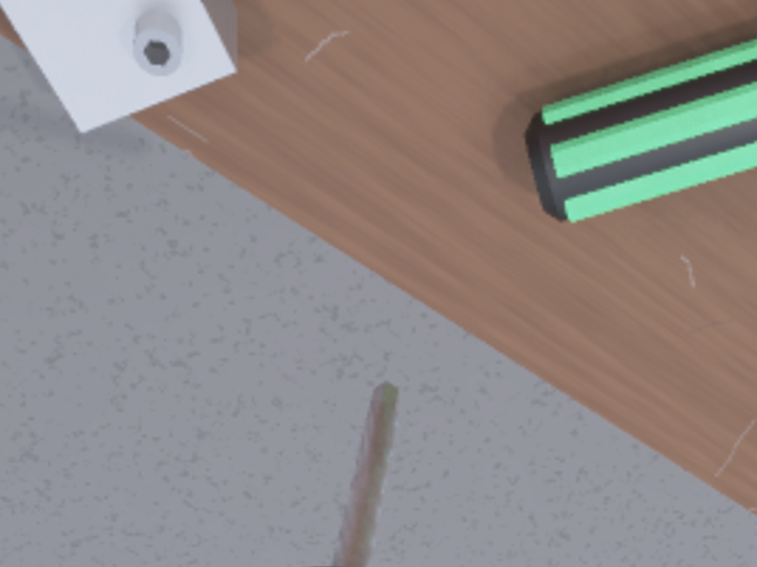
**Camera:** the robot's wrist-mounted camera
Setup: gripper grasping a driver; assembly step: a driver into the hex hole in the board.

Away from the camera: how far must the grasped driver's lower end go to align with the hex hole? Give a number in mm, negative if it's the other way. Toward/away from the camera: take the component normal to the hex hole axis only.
-9.8
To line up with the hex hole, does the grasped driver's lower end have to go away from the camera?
No
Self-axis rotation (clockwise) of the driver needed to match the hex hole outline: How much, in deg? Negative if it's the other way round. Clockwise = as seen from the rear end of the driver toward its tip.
-19
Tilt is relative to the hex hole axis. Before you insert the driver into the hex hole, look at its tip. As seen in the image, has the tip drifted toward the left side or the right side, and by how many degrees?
The right side, 8 degrees
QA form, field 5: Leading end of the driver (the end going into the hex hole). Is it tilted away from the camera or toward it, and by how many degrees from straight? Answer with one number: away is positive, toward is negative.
19°
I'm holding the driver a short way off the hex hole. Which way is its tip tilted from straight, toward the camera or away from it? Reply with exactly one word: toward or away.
away
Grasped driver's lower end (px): [387, 394]
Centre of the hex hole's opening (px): [157, 53]
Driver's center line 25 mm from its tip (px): [374, 454]
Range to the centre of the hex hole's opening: 30.3 cm
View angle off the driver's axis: 20 degrees
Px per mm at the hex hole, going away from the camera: 5.4
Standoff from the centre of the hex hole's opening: 79.5 mm
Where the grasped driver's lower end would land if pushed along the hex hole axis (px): [365, 119]
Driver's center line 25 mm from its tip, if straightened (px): [395, 504]
